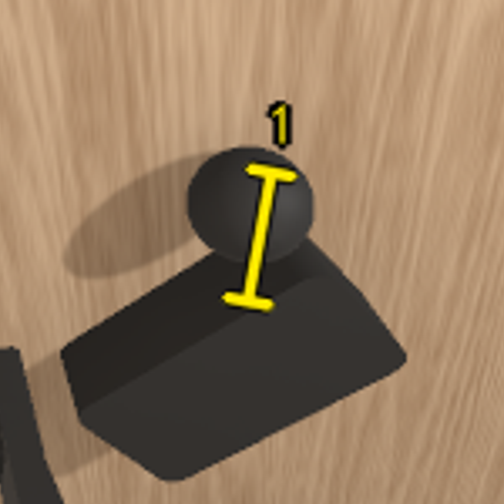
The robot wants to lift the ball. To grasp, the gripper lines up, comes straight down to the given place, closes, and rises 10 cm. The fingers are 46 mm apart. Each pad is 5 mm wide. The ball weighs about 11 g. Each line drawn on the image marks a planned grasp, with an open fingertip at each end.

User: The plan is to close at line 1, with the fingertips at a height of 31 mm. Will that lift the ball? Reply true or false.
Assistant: false
